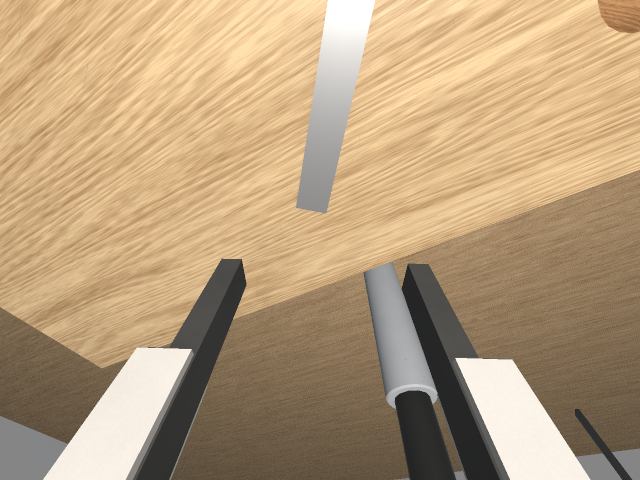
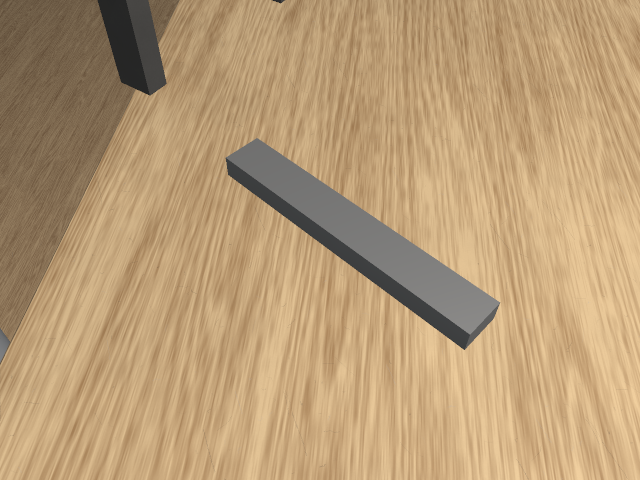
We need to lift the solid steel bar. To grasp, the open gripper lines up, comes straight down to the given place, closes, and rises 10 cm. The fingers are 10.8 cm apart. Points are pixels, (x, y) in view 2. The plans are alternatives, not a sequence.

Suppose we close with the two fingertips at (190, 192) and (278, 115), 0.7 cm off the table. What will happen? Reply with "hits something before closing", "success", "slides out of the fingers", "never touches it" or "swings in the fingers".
slides out of the fingers

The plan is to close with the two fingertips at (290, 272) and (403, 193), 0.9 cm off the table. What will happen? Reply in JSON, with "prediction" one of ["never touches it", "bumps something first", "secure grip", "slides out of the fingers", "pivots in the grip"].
{"prediction": "secure grip"}

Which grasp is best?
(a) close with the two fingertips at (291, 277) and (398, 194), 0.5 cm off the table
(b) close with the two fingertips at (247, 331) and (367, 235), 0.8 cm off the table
(a)

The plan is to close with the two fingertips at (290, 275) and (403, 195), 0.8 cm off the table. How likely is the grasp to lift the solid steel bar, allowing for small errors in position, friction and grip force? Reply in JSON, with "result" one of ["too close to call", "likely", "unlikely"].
{"result": "likely"}

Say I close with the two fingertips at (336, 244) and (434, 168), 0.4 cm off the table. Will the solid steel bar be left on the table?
Yes.

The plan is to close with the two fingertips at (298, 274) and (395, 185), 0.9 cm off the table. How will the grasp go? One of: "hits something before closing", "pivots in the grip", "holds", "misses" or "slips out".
holds

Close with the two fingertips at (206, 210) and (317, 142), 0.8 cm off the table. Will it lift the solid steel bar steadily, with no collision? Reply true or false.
false

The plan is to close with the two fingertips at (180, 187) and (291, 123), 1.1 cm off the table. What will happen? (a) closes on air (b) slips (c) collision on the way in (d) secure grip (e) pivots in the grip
e

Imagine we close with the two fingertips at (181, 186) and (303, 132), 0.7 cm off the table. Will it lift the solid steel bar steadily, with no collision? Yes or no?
No
